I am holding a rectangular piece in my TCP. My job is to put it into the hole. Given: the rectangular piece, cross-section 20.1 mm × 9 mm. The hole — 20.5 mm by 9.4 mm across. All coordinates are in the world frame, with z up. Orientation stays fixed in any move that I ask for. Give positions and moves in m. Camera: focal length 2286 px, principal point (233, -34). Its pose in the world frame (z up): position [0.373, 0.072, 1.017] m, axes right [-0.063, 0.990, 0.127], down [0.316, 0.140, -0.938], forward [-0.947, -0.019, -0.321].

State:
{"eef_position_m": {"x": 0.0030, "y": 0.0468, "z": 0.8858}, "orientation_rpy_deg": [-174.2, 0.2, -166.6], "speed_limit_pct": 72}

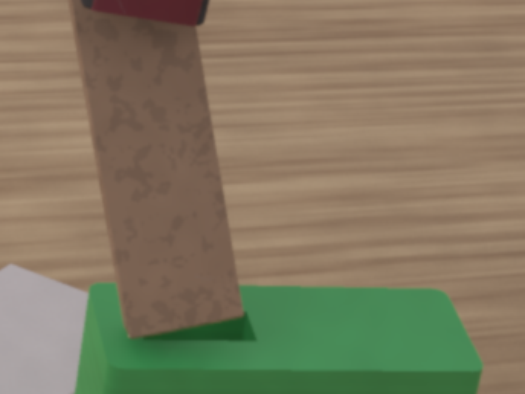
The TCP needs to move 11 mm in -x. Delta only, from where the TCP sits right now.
{"x": -0.0110, "y": 0.0000, "z": 0.0000}

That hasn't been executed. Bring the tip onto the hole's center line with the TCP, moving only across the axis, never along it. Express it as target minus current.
{"x": -0.0055, "y": 0.0022, "z": 0.0004}
